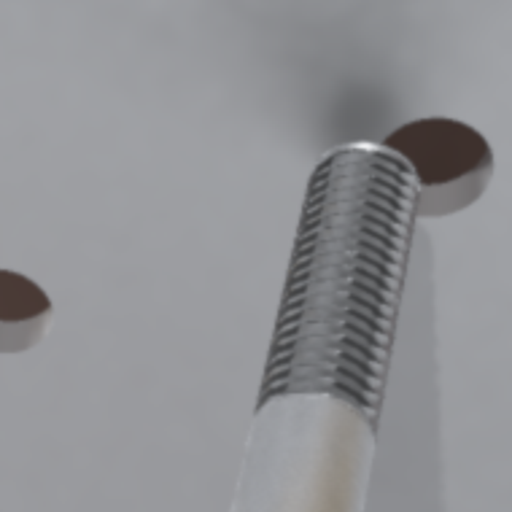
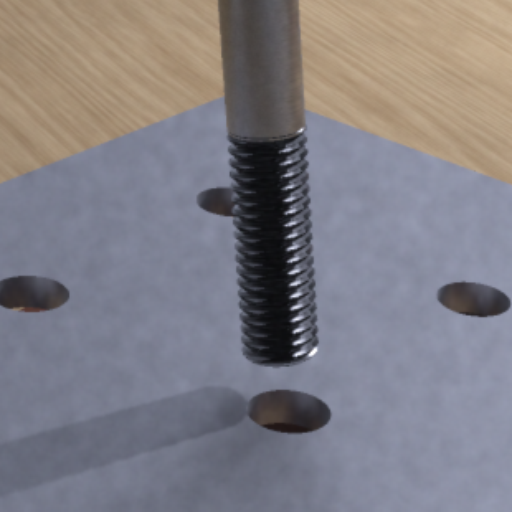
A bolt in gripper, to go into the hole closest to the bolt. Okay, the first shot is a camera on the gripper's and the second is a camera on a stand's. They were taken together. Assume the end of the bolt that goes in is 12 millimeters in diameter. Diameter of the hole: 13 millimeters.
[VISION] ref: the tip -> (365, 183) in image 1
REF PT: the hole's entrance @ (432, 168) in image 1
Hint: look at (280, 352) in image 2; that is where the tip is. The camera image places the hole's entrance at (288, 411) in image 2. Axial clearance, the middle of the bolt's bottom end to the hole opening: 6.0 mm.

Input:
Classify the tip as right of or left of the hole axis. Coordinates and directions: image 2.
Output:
Left

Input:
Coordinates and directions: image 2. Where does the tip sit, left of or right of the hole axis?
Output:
Left

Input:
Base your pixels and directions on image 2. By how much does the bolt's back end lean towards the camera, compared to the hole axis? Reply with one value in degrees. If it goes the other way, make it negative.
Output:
-4

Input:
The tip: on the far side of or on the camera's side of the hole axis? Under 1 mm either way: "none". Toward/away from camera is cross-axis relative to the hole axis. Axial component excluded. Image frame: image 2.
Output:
Far side

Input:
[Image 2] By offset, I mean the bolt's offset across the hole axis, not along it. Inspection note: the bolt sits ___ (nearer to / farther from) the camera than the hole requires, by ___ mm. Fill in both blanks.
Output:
Farther from, 7 mm

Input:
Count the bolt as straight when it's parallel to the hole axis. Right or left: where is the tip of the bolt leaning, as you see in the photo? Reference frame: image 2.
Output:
right

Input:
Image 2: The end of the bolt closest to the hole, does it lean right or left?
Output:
It leans right.
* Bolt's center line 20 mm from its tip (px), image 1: (337, 315)
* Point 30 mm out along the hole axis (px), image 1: (442, 349)
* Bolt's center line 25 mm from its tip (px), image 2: (271, 199)
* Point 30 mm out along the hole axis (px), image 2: (307, 233)
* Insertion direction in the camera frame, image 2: [-0.11, 0.90, 0.43]
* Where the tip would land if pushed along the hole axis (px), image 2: (277, 385)
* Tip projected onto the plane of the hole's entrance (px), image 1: (364, 150)

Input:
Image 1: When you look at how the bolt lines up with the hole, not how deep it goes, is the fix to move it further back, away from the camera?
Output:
Yes

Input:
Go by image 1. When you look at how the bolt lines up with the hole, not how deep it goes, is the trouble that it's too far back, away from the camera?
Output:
No
